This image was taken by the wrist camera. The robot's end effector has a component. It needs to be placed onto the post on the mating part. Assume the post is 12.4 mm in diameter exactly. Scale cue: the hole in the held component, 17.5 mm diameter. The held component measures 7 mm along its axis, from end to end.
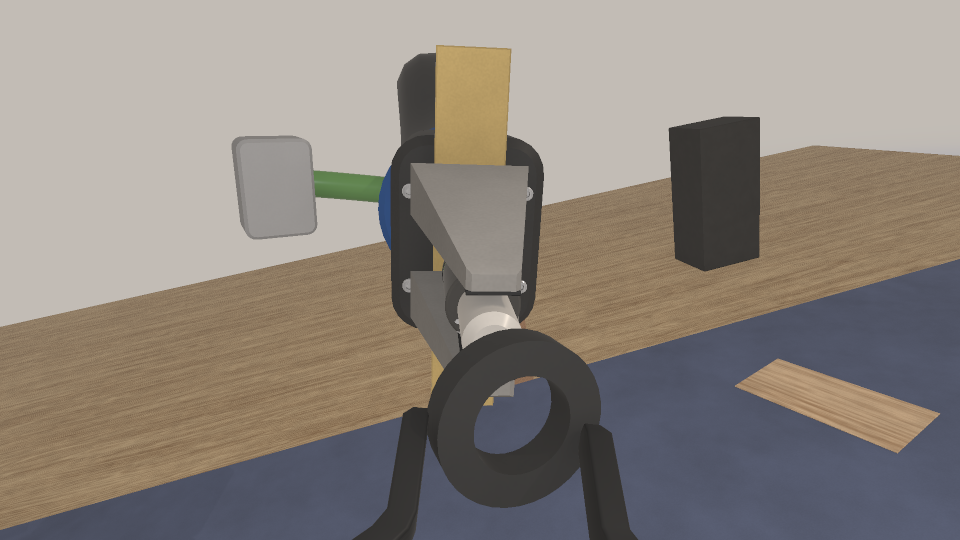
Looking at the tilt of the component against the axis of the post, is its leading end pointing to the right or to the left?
Left
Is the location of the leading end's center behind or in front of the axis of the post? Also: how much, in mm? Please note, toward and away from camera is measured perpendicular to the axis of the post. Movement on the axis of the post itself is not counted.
6.9 mm behind
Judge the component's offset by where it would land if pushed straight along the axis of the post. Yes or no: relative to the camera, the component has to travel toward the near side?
Yes
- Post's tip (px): (494, 345)
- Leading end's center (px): (507, 408)
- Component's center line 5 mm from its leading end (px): (518, 421)
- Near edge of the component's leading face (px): (487, 333)
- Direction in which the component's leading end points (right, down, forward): [-0.34, -0.20, 0.92]
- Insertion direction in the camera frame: [-0.08, -0.27, 0.96]
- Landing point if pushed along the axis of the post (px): (499, 376)
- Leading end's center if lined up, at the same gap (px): (501, 373)
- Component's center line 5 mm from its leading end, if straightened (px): (511, 423)
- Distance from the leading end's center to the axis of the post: 6.9 mm
